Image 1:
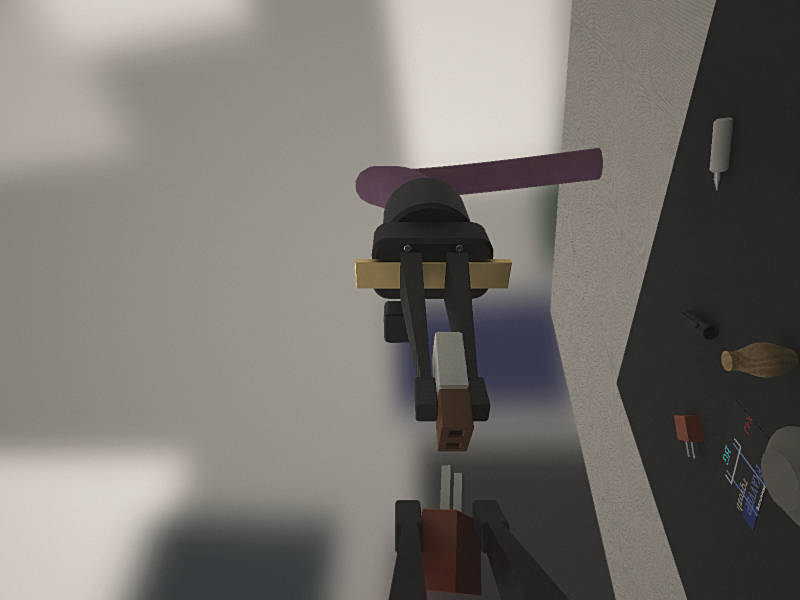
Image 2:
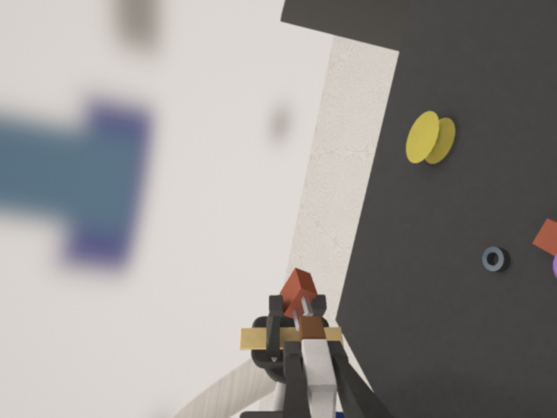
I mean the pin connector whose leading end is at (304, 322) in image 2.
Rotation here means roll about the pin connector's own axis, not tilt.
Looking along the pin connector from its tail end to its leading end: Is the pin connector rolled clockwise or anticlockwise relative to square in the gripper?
anticlockwise
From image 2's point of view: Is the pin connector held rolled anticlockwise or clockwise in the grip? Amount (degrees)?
28° clockwise
